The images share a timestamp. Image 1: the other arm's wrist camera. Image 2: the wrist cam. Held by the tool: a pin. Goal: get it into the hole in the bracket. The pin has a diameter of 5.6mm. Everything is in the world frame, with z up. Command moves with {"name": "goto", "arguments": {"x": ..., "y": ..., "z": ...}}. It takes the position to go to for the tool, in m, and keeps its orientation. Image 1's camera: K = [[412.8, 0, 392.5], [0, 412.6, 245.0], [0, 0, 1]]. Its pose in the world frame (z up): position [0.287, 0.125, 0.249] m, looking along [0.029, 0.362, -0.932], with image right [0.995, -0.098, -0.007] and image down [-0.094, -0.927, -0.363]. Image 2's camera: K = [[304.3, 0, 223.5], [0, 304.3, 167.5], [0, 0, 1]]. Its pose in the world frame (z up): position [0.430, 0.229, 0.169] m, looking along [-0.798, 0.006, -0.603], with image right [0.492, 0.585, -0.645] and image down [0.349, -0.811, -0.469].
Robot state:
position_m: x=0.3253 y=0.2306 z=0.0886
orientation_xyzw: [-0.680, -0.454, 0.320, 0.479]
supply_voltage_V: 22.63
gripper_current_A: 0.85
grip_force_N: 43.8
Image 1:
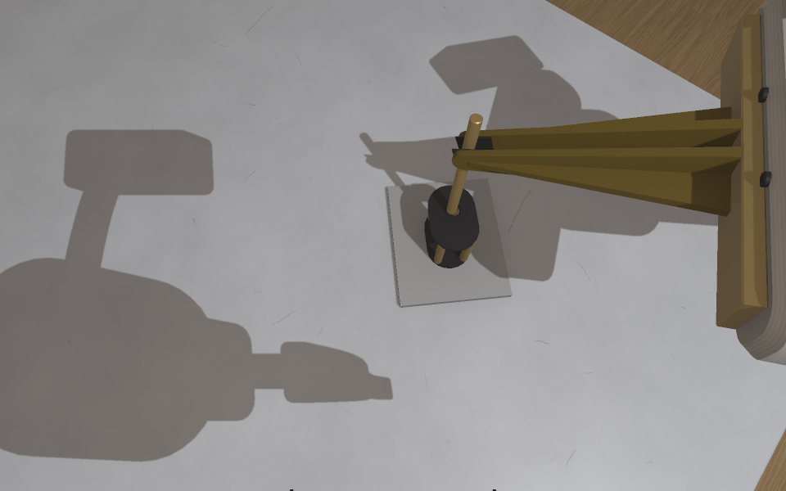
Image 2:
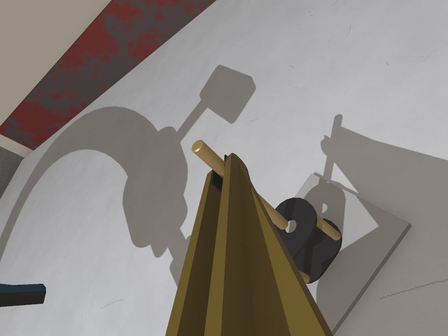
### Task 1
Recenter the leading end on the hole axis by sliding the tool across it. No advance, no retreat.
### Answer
{"name": "goto", "arguments": {"x": 0.3269, "y": 0.2321, "z": 0.0886}}
